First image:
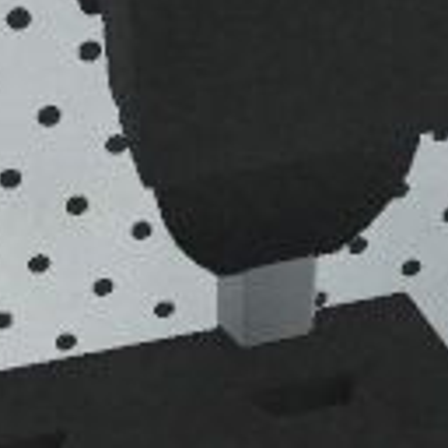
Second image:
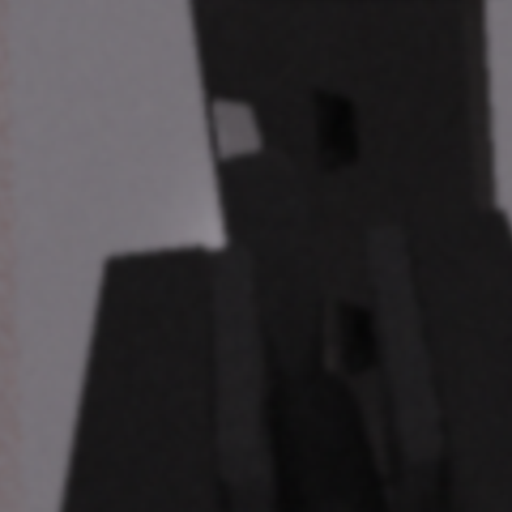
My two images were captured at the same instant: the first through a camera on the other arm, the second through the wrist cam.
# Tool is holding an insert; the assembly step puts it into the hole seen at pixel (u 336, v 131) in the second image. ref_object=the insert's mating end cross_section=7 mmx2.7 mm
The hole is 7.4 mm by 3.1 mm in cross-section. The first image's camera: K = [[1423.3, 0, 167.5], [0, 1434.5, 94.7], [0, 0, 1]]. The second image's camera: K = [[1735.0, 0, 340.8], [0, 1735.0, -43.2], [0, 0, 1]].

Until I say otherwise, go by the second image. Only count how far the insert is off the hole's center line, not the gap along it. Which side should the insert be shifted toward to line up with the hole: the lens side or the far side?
the lens side
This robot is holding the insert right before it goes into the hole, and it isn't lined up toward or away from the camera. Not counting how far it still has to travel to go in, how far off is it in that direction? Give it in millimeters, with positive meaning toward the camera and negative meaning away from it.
-2.6 mm
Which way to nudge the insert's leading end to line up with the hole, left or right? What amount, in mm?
6.9 mm right
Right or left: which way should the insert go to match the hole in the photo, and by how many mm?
Right, 6.9 mm
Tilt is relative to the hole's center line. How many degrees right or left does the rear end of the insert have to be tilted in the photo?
19° left.
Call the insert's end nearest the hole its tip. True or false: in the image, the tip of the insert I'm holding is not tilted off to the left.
False
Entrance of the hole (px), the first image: (307, 395)
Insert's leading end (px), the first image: (271, 325)
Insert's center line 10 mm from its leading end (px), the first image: (274, 227)
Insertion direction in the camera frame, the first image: [0.07, 0.91, 0.40]
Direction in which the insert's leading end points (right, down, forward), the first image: [0.03, 0.73, 0.69]
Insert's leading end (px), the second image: (235, 136)
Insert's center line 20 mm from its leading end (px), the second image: (282, 312)
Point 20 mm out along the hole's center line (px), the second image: (290, 306)
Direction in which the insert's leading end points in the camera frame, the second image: [-0.20, -0.47, 0.86]
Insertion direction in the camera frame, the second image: [0.14, -0.46, 0.88]
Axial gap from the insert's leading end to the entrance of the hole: 0.6 mm
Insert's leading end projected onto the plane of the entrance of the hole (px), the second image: (237, 131)
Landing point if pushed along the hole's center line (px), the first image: (271, 333)
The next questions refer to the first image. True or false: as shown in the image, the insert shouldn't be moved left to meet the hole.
True
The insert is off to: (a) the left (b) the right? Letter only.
a
